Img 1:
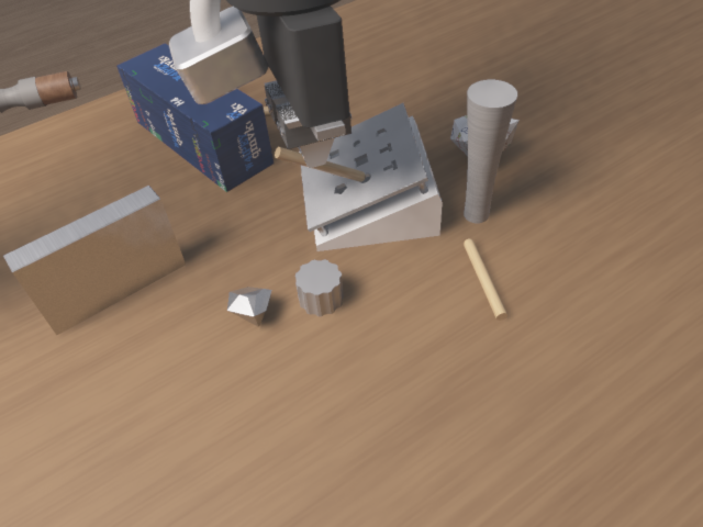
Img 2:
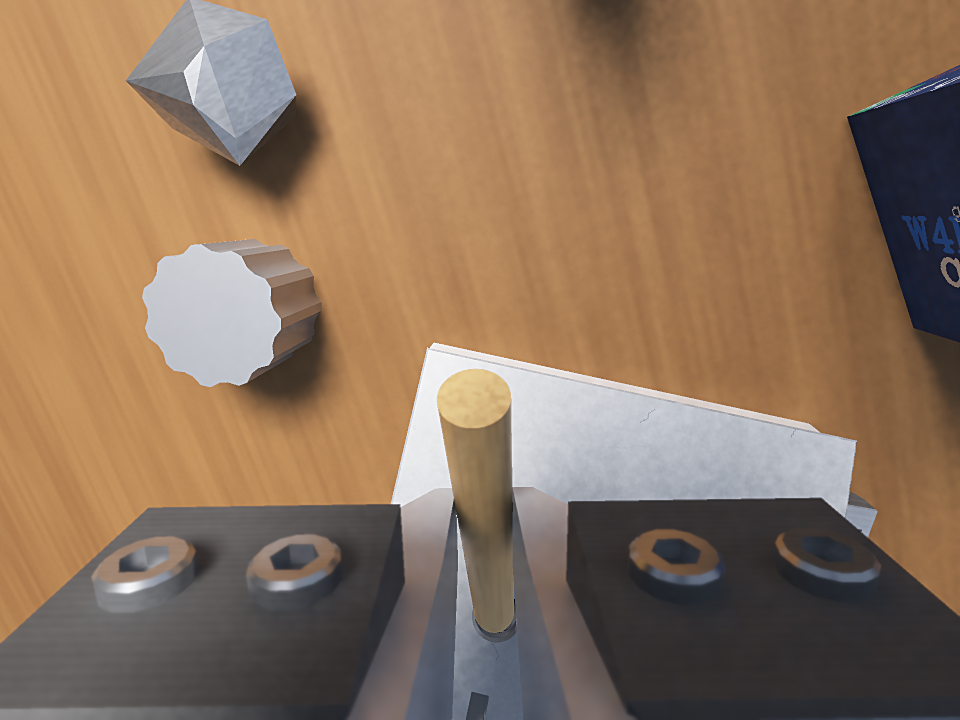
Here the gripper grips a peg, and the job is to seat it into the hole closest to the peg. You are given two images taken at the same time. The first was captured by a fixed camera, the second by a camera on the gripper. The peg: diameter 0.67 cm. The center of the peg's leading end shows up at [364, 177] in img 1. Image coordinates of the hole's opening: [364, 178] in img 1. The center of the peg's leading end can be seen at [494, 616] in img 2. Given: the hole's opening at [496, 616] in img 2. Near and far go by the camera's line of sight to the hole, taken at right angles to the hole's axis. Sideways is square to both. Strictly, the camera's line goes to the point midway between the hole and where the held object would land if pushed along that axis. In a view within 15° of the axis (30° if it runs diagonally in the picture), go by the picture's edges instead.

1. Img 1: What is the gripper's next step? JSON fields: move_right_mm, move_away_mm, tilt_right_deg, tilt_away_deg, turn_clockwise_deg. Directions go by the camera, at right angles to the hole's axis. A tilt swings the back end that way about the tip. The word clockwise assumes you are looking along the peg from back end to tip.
{"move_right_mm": 0.1, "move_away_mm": 0.3, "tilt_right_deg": 34, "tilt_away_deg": 2, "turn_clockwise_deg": 0}

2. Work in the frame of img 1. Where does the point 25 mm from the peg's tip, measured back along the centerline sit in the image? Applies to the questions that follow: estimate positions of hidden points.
[331, 168]

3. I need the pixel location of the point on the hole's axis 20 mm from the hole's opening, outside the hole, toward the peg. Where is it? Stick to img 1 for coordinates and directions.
[351, 156]

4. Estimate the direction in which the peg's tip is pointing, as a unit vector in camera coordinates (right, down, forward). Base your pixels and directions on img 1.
[0.82, 0.15, 0.55]

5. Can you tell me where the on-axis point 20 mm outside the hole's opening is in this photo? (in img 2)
[497, 663]

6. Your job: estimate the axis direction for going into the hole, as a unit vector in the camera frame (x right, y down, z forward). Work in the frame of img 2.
[0.02, 0.12, 0.99]

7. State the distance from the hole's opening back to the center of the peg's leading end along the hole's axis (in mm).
0.8 mm

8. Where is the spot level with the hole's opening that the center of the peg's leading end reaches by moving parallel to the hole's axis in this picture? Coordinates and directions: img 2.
[494, 615]

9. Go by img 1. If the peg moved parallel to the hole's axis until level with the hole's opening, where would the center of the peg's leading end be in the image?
[364, 178]
